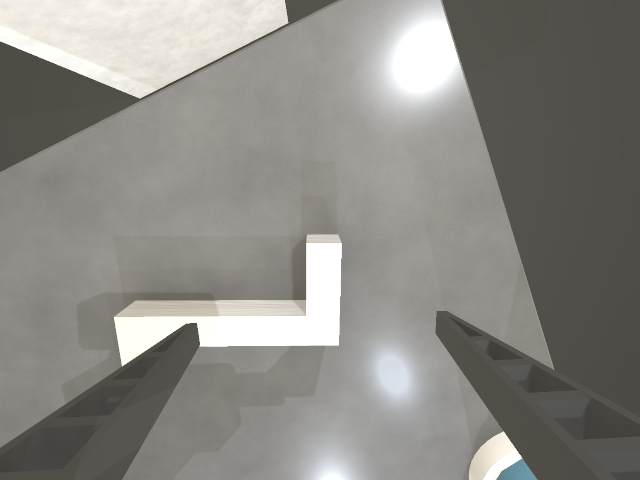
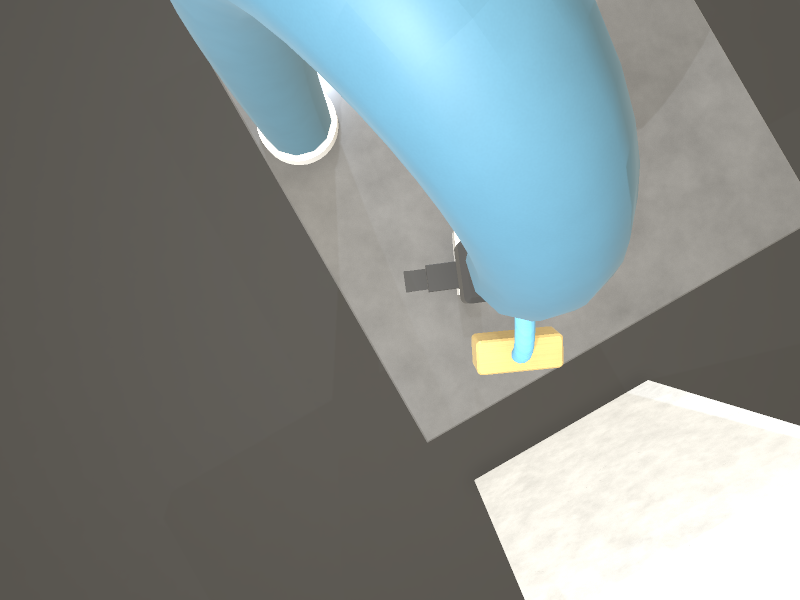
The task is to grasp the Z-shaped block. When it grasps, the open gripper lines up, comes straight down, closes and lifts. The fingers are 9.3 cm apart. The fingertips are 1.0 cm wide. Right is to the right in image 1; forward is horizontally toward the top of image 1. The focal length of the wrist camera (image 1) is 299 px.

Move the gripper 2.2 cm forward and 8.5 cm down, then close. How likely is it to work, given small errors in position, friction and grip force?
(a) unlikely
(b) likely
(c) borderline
c

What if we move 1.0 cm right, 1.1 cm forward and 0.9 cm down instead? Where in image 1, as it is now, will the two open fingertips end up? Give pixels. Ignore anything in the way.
[230, 296] and [453, 286]

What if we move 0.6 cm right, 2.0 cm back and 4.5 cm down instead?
[242, 322] and [410, 314]

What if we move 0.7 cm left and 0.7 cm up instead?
[172, 344] and [424, 331]

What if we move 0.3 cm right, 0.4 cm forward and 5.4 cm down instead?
[238, 276] and [402, 268]

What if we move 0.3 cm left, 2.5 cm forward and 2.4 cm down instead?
[205, 255] and [411, 246]

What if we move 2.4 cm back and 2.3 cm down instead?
[221, 353] and [413, 343]

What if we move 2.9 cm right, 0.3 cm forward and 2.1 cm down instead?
[277, 301] and [479, 292]
